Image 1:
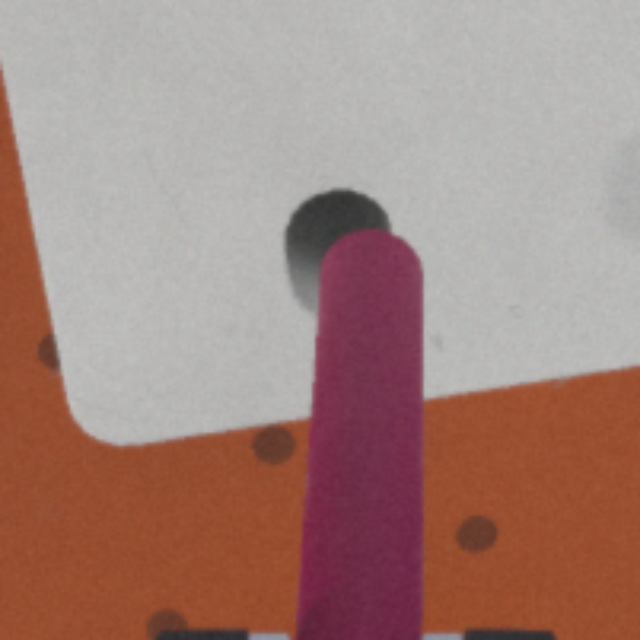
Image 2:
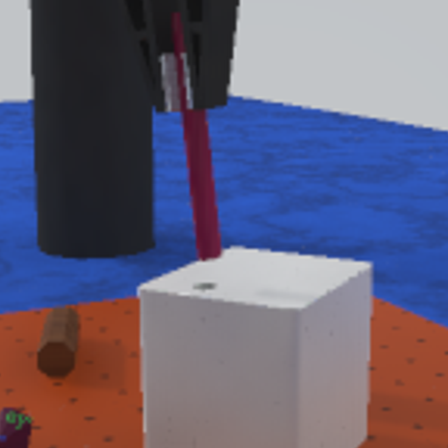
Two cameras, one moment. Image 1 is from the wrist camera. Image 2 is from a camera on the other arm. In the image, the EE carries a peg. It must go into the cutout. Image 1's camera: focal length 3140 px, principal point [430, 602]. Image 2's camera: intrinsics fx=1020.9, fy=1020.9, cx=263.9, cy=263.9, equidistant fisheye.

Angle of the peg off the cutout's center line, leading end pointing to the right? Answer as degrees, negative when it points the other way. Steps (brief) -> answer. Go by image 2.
Leading end at [210, 257]
30 mm back along its center line: [198, 155]
If it were straight, that would be at [209, 155]
The difference has a component of 11.0 px to the left
At about 3.51 px/mm, that's 11.0 / 3.51 = 3.1 mm
Its rear end leans asin(3.1 / 30) = 6° that way, so its leading end points to the right
So: +6
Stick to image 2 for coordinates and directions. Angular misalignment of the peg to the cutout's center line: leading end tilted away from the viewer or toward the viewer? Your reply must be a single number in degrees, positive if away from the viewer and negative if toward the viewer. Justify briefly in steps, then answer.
If it were straight, the peg would be seen about 77° from end-on
It's seen about 80° from end-on
Its rear end leans 80 - 77 = 3° away from the viewer, so its leading end points toward the viewer
So: -3
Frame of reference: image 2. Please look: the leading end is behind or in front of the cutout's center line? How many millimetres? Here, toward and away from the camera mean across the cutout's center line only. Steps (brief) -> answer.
Image 2: leading end at [210, 257], cutout at [204, 286]
Image 1: leading end at [372, 292], cutout at [341, 257]
Let g be the gap along the axis, d the offset away from image 2's camera, and s the offset to the right in image 2
s ≈ 1.7 mm
In image 2 it looks 8.2 mm out along the axis: 0.97 g + 0.26 d = 8.2
In image 1 it looks 2.4 mm out along the axis: 0.42 g - 0.82 d - 0.39 s = 2.4
Solving: g = 8.3 mm, d = 0.5 mm
So: Behind, 0.5 mm
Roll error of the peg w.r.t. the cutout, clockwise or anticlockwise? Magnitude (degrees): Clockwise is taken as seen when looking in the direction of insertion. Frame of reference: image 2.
Clockwise, 7 deg
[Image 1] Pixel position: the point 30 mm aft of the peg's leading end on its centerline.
[362, 560]
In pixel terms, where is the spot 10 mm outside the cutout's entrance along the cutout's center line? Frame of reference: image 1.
[357, 328]
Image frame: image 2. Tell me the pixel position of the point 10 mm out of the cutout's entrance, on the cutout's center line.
[204, 252]
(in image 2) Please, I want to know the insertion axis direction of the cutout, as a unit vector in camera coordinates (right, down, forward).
[0.00, 0.97, 0.24]
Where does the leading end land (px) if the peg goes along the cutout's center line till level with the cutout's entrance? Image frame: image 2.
[210, 285]
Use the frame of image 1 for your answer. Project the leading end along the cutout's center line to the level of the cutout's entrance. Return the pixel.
[358, 233]
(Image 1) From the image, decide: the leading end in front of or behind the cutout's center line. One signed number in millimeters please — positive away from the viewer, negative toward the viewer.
-1.2
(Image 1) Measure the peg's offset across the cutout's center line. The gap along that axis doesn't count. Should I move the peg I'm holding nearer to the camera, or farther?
I should move it farther.
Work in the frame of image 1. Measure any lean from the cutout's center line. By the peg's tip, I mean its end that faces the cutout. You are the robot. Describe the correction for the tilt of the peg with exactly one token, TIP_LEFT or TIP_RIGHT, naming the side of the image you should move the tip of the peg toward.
TIP_LEFT
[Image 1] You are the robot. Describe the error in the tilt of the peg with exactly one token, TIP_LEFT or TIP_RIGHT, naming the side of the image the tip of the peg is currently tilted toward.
TIP_RIGHT
